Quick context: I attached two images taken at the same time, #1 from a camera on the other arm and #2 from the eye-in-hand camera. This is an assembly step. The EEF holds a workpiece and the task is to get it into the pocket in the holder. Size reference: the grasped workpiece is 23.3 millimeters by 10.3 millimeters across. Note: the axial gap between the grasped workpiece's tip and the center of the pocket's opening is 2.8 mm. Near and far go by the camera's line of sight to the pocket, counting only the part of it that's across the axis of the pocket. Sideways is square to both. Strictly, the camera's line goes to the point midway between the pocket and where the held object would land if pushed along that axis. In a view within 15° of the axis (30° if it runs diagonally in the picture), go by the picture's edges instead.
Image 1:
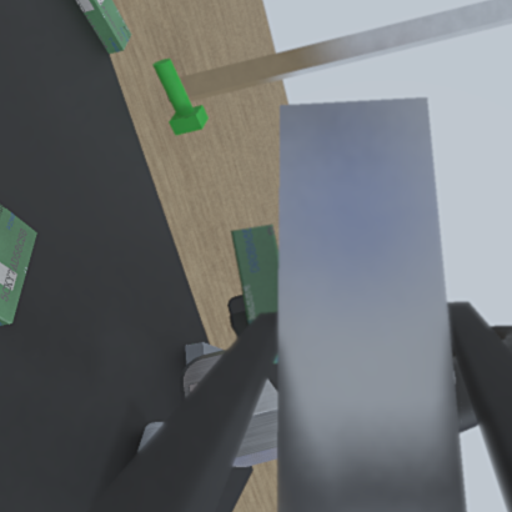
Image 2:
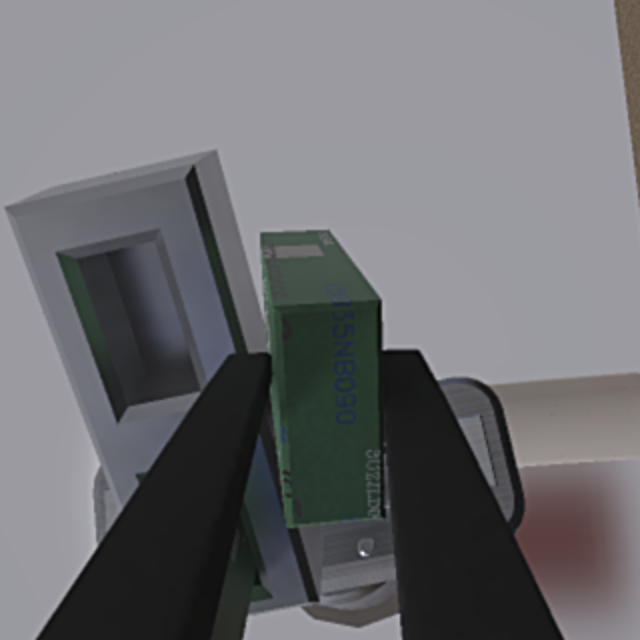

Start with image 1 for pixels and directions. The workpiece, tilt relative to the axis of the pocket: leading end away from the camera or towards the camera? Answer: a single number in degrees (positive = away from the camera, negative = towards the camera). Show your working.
Leading end at [260, 269]
30 mm back along its center line: [271, 310]
If it were straight, that would be at [286, 311]
The difference has a component of 5.4 px away from the camera
At about 3.16 px/mm, that's 5.4 / 3.16 = 1.7 mm
Its rear end leans asin(1.7 / 30) = 3° that way, so its leading end points towards the camera
Answer: -3
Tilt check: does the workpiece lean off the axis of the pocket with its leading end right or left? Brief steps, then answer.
Leading end at [260, 269]
30 mm back along its center line: [271, 310]
If it were straight, that would be at [286, 311]
The difference has a component of 13.2 px left
At about 3.44 px/mm, that's 13.2 / 3.44 = 3.8 mm
Its rear end leans asin(3.8 / 30) = 7° that way, so its leading end points right
Answer: right
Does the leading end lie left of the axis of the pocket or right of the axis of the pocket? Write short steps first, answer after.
Leading end at [260, 269], pocket at [368, 254]
Gap along the axis ≈ 2.8 mm
Pushed straight in, it lands at [257, 264]
Its miss has a component of 108.0 px left
Scale that way ≈ 4.31 px/mm
Offset = 108.0 / 4.31 = 25.1 mm
Answer: left
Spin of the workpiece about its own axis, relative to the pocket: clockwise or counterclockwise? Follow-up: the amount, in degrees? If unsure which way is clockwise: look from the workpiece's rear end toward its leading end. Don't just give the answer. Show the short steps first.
Across its leading end, its midline runs from [241, 272] to [279, 265]
Matched to the pocket, that would run from [240, 269] to [279, 269]
So it's rolled about 11° clockwise
Answer: clockwise, 11°
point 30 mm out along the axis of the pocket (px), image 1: [373, 300]
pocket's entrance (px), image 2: [137, 330]
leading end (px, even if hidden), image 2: [297, 306]
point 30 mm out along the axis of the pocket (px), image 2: [78, 405]
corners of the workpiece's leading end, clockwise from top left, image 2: [264, 236], [324, 233], [329, 372], [272, 376]
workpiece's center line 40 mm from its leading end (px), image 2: [324, 392]
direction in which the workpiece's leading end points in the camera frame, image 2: [-0.15, -0.31, 0.94]
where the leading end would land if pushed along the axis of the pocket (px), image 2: [298, 301]
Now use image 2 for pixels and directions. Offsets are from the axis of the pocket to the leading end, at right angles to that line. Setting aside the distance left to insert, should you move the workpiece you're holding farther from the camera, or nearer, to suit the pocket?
Farther
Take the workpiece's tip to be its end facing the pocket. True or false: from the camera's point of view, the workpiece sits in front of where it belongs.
True
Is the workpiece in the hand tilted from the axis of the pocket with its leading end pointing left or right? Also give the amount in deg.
left, 5°
